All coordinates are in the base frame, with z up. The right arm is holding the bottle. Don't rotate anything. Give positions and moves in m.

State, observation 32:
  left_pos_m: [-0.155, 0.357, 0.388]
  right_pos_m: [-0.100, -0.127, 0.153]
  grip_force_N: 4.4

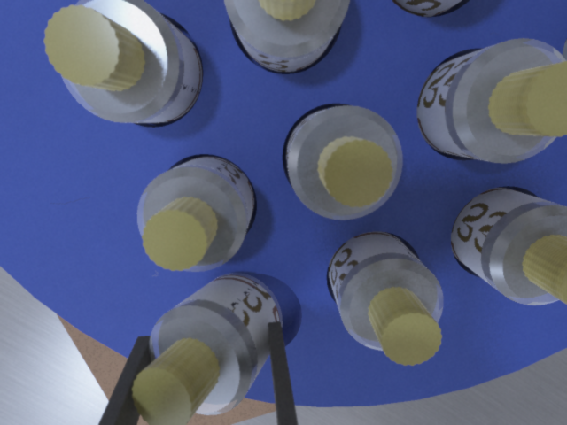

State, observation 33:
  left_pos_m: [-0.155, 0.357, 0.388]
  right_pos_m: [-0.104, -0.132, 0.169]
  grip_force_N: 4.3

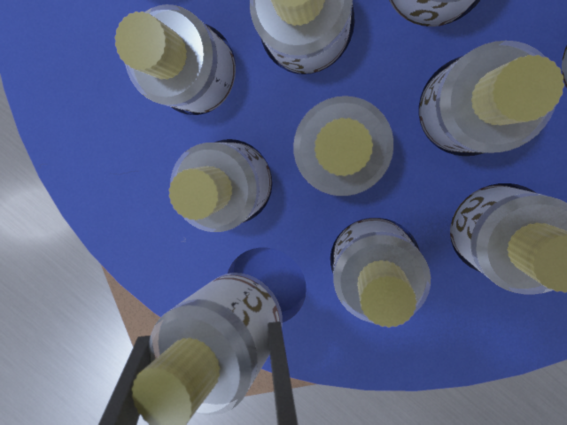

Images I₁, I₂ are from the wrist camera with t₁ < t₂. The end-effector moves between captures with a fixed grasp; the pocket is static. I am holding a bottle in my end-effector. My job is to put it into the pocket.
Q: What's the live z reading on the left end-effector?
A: 0.388 m
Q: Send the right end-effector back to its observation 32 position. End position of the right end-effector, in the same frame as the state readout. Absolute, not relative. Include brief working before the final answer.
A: Now at [-0.104, -0.132, 0.169]
Move by [0.004, 0.005, -0.016]
x: -0.104 + 0.004 = -0.100
y: -0.132 + 0.005 = -0.127
z: 0.169 - 0.016 = 0.153
So: [-0.100, -0.127, 0.153]
